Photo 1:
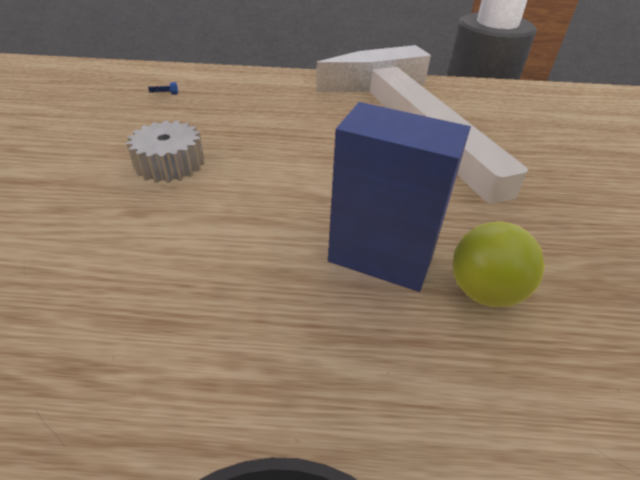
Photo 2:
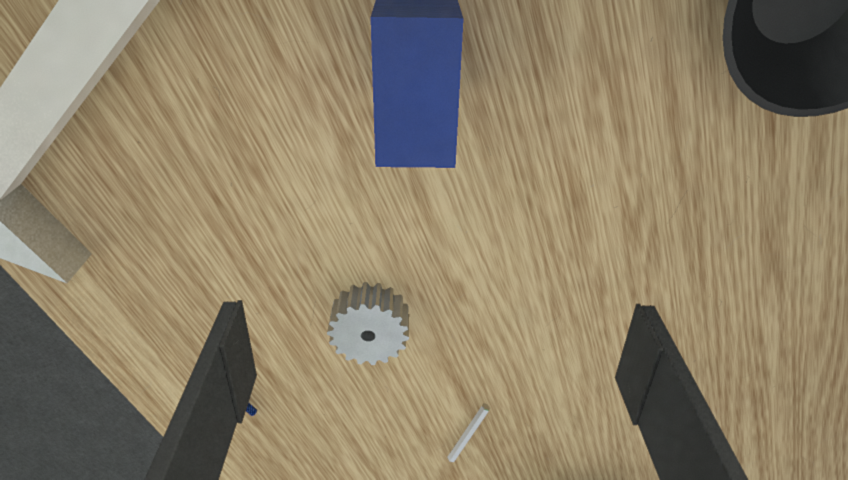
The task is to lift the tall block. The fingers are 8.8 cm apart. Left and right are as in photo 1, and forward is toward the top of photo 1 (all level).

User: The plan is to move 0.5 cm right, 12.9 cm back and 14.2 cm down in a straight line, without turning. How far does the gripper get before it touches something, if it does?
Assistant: All the way
